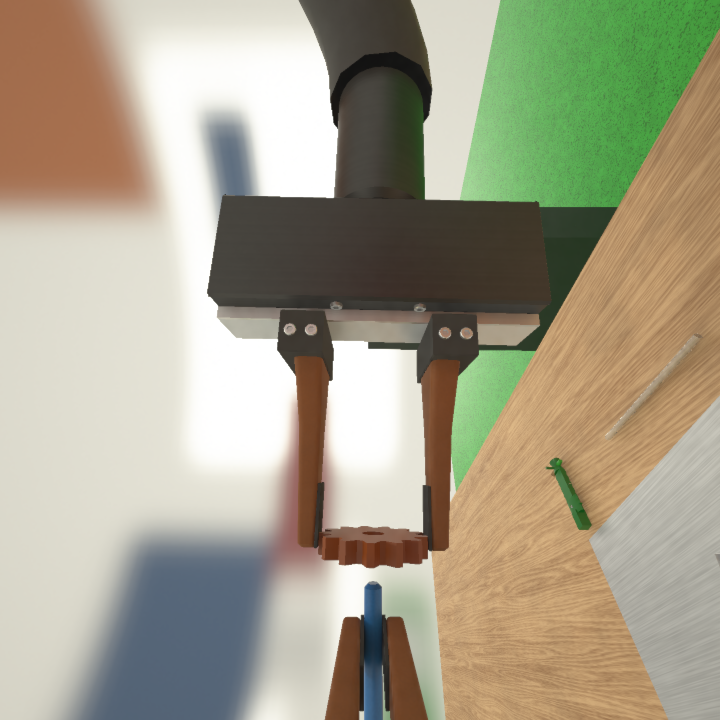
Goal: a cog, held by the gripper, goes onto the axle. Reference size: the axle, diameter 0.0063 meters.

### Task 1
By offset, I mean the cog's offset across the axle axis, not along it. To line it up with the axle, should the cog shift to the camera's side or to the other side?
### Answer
the camera's side
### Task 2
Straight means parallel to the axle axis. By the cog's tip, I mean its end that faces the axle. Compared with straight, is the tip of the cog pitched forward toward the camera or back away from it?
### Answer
The tip is pitched forward toward the camera.
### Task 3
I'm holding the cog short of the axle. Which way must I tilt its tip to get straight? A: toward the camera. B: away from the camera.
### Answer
B
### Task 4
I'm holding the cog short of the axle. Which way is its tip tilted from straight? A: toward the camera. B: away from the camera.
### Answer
A
